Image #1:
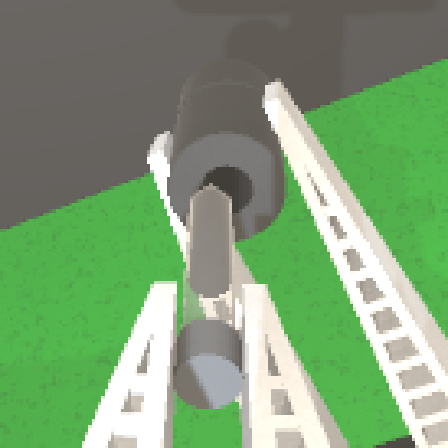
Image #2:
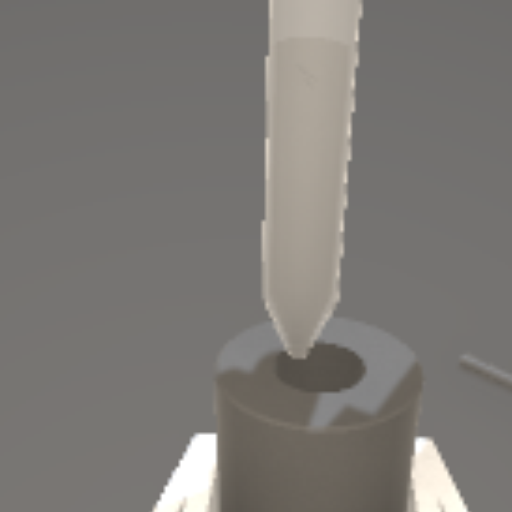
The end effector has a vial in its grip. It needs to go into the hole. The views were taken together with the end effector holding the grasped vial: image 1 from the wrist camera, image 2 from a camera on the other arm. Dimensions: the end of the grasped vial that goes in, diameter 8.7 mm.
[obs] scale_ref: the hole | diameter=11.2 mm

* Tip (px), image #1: [211, 190]
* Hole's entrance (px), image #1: [226, 190]
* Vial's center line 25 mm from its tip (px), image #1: [210, 251]
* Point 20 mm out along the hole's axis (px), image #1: [225, 237]
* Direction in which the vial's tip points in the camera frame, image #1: [-0.02, -0.59, 0.81]
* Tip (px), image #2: [297, 354]
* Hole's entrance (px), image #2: [319, 366]
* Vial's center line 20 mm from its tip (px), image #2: [305, 196]
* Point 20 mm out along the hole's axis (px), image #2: [327, 208]
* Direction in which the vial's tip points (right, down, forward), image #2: [-0.06, 0.76, 0.65]
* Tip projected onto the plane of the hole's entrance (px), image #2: [297, 358]
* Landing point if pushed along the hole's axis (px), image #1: [211, 188]

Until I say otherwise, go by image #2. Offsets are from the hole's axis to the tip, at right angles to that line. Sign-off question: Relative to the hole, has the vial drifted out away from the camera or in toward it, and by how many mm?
Out away from the camera, 1.7 mm

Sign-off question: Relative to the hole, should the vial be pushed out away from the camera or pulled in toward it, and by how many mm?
In toward the camera, 1.7 mm

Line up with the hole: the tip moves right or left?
Right

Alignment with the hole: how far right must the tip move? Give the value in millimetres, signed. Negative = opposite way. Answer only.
2.7
